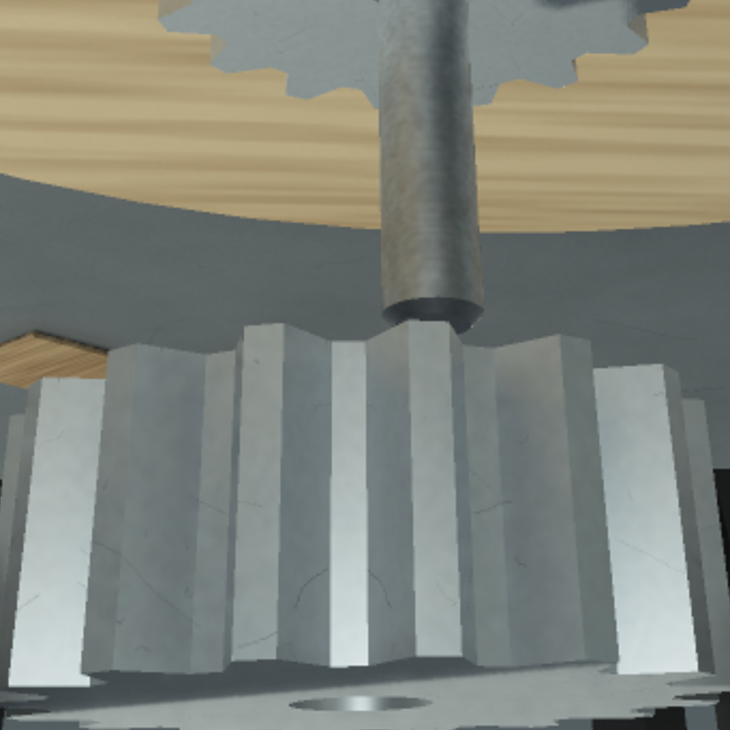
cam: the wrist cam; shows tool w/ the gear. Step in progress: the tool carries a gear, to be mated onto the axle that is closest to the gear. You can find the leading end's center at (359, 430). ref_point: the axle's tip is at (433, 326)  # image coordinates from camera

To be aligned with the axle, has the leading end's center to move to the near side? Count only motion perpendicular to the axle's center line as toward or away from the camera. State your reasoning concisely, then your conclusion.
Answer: Leading end at (359, 430), axle at (433, 326)
Gap along the axis ≈ 8.6 mm
Pushed straight on, it lands at (359, 314)
Its miss has a component of 13.2 px to the near side
Scale that way ≈ 4.22 px/mm
Offset = 13.2 / 4.22 = 3.1 mm
Final answer: No

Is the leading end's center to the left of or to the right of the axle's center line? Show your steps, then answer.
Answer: Leading end at (359, 430), axle at (433, 326)
Gap along the axis ≈ 8.6 mm
Pushed straight on, it lands at (359, 314)
Its miss has a component of 73.6 px left
Scale that way ≈ 13.04 px/mm
Offset = 73.6 / 13.04 = 5.6 mm
Final answer: Left

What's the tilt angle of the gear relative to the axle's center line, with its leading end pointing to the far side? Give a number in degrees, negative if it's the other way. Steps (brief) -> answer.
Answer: If it were straight, the gear would be seen about 76° from end-on
It's seen about 76° from end-on
Its back end leans 76 - 76 = 0°
Final answer: 0

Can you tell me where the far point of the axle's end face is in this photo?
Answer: (432, 338)

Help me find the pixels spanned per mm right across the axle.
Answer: 12.9

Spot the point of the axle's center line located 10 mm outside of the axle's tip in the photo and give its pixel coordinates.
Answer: (437, 458)
